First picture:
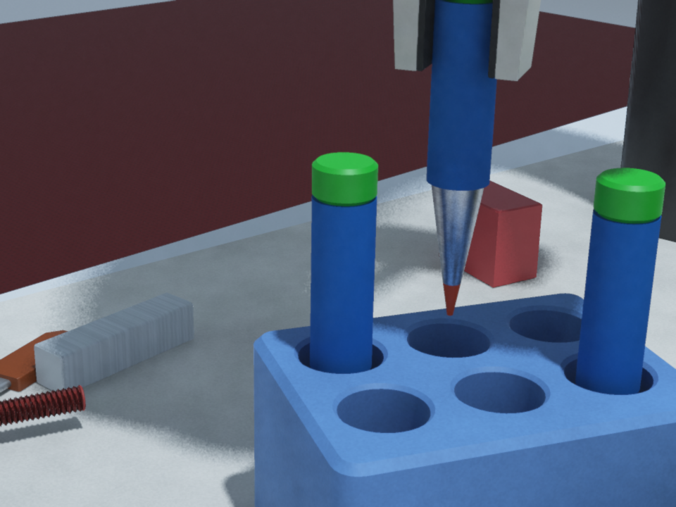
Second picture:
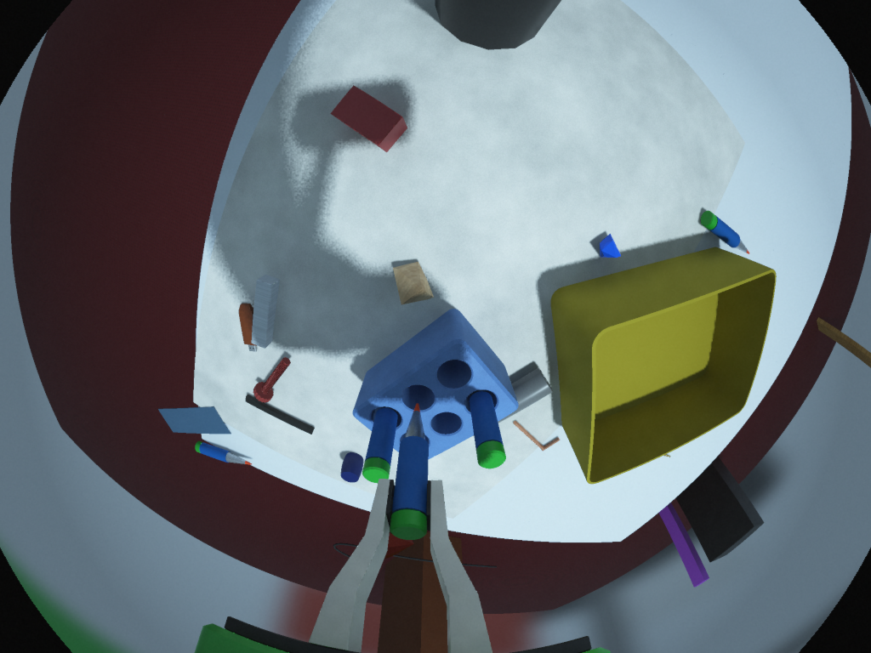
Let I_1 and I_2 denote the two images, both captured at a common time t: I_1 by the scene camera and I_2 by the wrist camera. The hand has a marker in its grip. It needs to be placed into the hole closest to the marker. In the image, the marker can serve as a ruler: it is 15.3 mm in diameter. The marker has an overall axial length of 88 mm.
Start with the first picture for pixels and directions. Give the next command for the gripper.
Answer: It's lined up and straight, so slide it straight in.
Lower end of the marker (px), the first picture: (449, 314)
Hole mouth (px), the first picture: (448, 337)
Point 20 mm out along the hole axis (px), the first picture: (453, 264)
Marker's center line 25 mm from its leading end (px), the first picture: (455, 221)
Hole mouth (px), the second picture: (418, 399)
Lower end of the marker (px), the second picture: (417, 404)
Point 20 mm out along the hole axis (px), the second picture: (416, 419)
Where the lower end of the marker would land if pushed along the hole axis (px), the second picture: (417, 398)
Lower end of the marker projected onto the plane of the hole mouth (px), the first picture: (448, 336)
